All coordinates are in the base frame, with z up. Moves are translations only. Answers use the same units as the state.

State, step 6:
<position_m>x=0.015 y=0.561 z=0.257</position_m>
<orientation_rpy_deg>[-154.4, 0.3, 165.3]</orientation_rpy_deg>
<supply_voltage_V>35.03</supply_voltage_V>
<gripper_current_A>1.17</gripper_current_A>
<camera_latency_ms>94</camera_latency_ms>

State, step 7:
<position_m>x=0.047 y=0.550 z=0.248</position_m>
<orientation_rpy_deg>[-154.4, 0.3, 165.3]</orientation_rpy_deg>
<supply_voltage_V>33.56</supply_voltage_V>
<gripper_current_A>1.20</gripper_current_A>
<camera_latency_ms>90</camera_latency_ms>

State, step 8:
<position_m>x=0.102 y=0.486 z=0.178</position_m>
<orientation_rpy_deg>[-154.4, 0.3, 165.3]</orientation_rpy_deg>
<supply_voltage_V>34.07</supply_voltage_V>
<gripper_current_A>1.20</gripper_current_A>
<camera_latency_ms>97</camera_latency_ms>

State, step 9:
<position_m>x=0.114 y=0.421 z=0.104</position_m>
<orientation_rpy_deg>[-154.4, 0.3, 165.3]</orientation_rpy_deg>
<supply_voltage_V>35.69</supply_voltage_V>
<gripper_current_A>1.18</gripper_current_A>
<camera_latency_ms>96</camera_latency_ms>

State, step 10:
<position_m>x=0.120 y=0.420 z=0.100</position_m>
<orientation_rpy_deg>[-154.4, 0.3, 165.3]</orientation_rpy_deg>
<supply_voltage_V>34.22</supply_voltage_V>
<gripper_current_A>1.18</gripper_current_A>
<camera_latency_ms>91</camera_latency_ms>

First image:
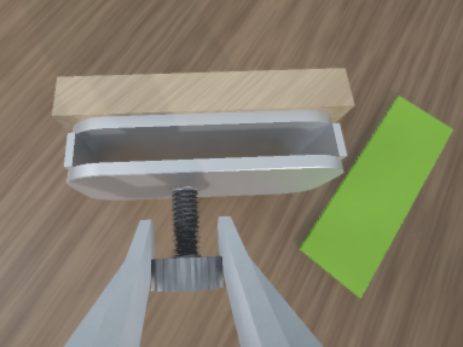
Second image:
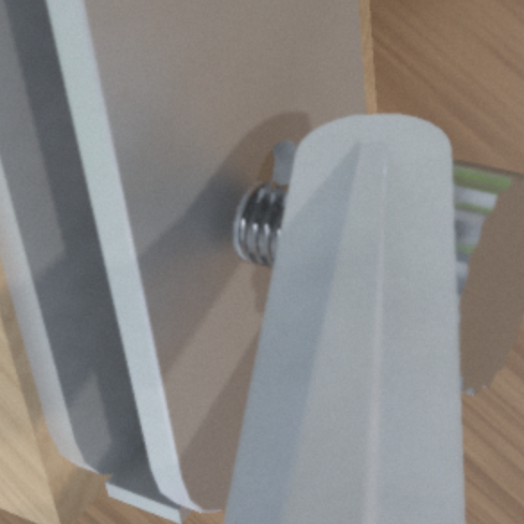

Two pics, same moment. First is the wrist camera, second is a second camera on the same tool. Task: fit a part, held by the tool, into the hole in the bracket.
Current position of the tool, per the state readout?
x=0.120 y=0.420 z=0.100

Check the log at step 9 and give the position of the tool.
x=0.114 y=0.421 z=0.104
